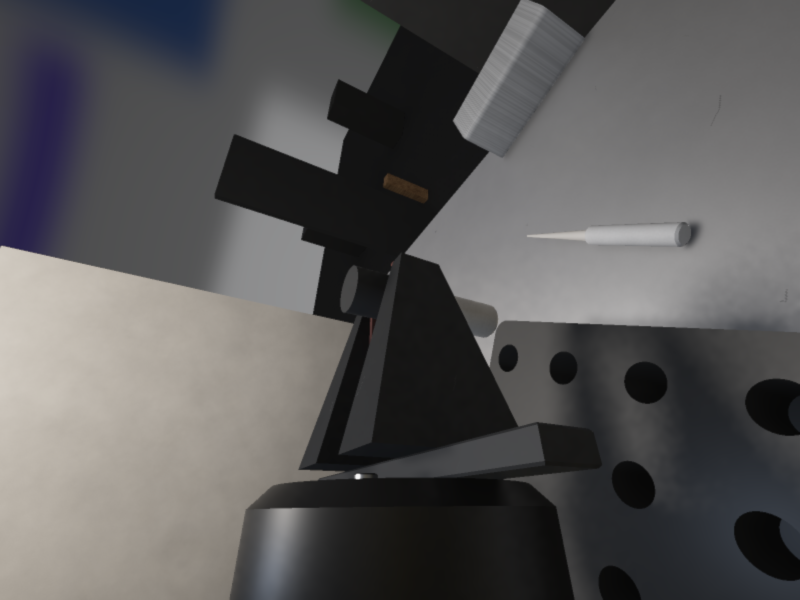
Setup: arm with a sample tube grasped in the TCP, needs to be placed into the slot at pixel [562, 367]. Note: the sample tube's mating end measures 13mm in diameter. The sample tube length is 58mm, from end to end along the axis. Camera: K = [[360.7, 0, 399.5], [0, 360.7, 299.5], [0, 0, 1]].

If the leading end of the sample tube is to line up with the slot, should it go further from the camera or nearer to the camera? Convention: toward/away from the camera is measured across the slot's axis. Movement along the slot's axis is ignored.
Nearer
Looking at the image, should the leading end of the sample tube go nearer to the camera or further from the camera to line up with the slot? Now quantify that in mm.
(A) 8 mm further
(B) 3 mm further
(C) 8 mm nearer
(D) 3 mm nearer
C
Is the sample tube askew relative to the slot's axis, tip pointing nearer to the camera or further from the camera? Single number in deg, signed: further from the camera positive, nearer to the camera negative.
1
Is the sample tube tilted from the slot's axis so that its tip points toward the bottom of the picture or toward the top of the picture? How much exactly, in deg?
Up, 1 degree
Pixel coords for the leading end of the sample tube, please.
[487, 321]
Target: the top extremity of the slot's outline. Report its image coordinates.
[566, 351]
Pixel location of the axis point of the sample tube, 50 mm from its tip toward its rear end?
[370, 293]
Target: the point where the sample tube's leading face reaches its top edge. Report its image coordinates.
[491, 307]
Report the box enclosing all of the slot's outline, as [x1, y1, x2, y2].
[549, 351, 577, 384]
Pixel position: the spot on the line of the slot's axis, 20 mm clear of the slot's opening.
[526, 359]
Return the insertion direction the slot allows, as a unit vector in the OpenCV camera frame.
[0.88, 0.23, 0.41]
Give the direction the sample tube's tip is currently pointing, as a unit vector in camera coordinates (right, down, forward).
[0.88, 0.21, 0.42]
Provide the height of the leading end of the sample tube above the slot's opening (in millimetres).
35 mm
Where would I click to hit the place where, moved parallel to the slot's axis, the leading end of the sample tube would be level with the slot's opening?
[552, 338]
